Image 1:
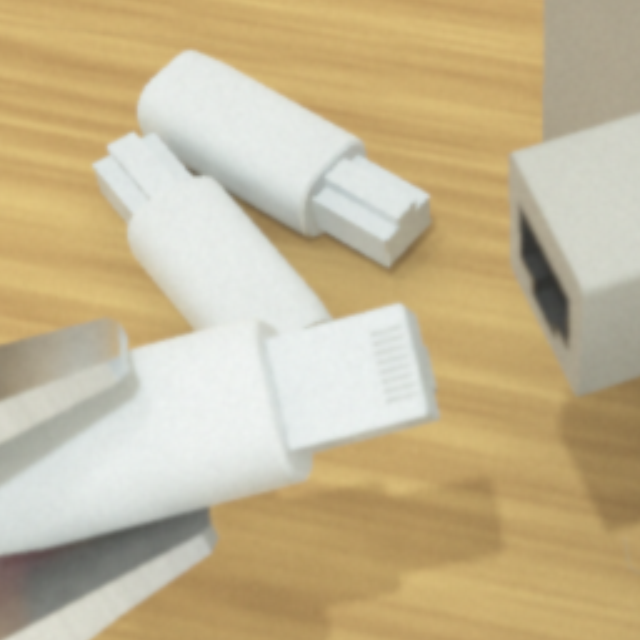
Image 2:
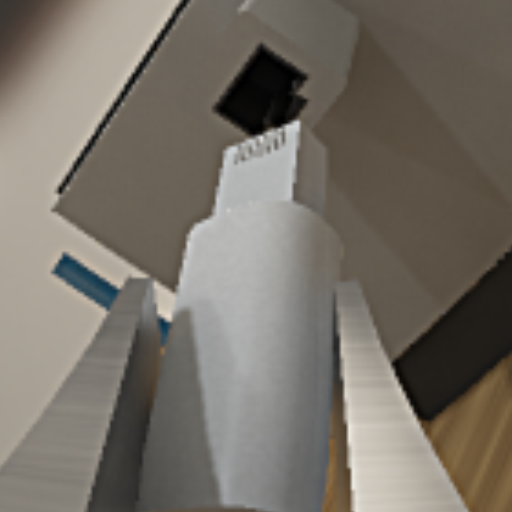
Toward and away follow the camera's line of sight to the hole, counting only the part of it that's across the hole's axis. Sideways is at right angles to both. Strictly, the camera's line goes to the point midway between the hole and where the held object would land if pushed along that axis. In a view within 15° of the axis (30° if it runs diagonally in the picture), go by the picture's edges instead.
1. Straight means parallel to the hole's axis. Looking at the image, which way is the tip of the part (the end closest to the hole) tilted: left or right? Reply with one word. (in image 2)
left

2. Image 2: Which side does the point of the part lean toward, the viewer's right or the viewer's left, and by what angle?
The viewer's left, 10°

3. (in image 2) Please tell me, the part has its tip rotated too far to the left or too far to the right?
Too far to the left.

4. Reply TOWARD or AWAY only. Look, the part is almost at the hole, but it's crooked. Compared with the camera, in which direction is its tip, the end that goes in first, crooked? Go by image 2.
TOWARD

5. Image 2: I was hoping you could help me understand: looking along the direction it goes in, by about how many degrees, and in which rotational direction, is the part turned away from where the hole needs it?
25° clockwise

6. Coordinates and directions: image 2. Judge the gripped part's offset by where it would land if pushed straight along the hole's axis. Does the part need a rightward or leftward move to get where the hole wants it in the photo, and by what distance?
Leftward, 5.2 mm

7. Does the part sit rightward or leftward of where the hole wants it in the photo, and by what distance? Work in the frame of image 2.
Rightward, 5.2 mm
